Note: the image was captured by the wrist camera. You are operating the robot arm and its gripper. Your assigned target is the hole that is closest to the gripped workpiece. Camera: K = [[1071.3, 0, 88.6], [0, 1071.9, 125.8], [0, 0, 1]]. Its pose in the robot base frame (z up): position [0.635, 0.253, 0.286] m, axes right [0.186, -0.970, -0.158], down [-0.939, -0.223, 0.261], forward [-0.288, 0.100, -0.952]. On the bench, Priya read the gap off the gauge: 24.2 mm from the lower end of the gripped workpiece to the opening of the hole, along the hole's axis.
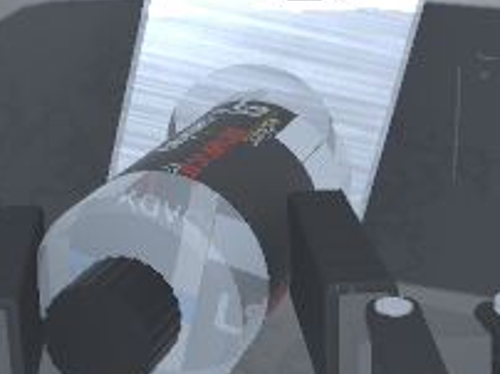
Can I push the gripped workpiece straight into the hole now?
No. Swing the gripped workpiece's rear end 17° to the right, pivoting on its leading end. Move the gripped workpiece 0.5 cm to the left and 0.2 cm further from the camera. Then slide it straight in.
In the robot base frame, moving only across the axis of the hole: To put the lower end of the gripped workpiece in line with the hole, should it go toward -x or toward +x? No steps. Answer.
-x
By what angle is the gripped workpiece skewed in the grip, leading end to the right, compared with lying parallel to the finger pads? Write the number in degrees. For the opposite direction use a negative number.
23
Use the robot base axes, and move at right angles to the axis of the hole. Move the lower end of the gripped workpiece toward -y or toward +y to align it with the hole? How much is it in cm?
+y, 0.4 cm
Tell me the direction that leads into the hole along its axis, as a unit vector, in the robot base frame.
[0.00, 0.00, -1.00]
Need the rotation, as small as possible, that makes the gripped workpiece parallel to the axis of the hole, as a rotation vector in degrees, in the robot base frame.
[16, 4, 0]
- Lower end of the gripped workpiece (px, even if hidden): [270, 168]
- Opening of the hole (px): [249, 145]
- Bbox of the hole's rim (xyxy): [166, 63, 334, 223]
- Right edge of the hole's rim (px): [335, 147]
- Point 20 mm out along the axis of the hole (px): [248, 169]
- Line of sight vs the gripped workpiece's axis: 24°
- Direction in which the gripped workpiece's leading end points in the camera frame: [0.44, -0.26, 0.86]
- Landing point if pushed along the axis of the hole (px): [270, 139]
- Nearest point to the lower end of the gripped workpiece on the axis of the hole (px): [248, 175]
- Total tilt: 17°
